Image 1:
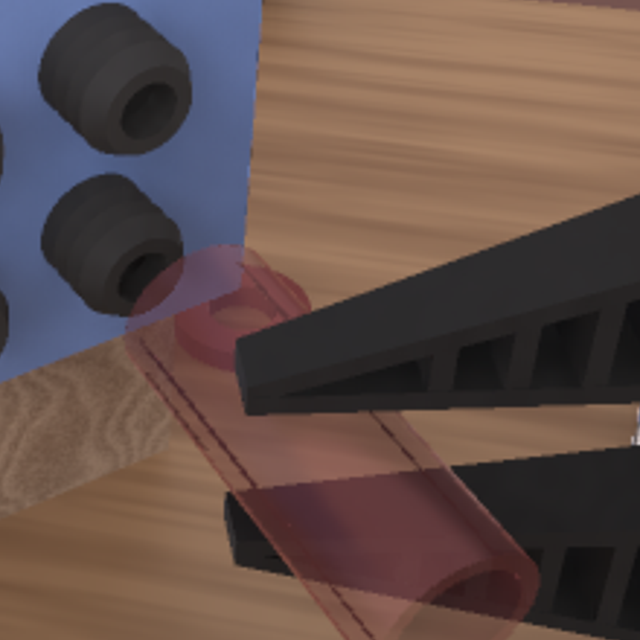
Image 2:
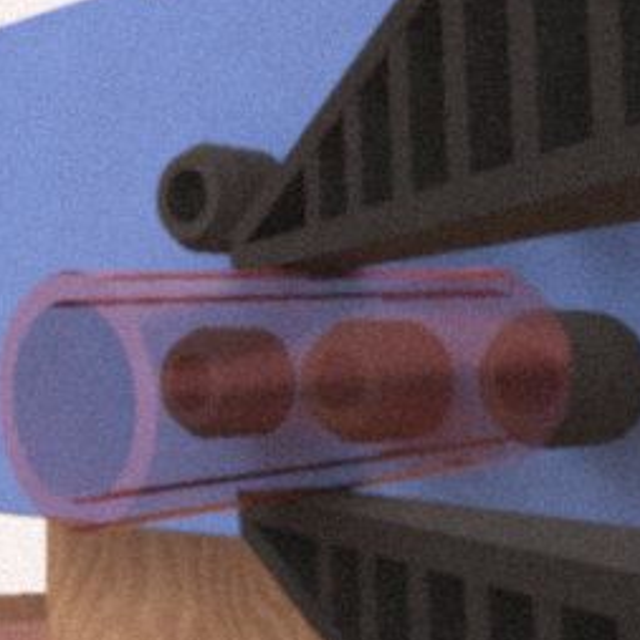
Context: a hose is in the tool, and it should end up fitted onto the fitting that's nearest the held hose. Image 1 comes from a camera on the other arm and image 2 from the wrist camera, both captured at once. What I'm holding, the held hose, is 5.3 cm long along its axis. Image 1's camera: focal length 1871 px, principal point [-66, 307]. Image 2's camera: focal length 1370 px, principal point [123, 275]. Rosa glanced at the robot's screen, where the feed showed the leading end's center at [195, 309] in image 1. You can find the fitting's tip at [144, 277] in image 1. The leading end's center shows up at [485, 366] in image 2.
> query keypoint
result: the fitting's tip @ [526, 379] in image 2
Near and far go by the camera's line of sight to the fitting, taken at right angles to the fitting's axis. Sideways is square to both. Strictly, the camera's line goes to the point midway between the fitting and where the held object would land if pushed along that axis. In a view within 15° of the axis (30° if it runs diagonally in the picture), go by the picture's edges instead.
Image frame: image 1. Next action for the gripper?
Swing the hose's rear end 4° to the right, pivoting on its leading end. Move the hose 2 mm to the left. Then slide it straight on.
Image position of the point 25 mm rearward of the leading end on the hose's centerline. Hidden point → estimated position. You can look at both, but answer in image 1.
[308, 445]
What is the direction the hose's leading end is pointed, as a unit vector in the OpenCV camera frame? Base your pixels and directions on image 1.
[-0.41, -0.61, 0.67]
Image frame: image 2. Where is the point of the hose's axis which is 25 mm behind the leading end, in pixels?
[317, 380]
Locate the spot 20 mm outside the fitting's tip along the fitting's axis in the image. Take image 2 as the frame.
[414, 381]
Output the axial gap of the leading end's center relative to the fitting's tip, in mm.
10
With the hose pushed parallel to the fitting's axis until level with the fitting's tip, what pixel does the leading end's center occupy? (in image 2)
[537, 365]
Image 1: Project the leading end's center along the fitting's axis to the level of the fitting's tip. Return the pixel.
[153, 265]
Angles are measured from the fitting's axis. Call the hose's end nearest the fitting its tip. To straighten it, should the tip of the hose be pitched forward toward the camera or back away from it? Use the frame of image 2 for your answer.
The tip should be pitched back away from the camera.
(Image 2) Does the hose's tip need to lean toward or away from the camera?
It needs to lean away from the camera.
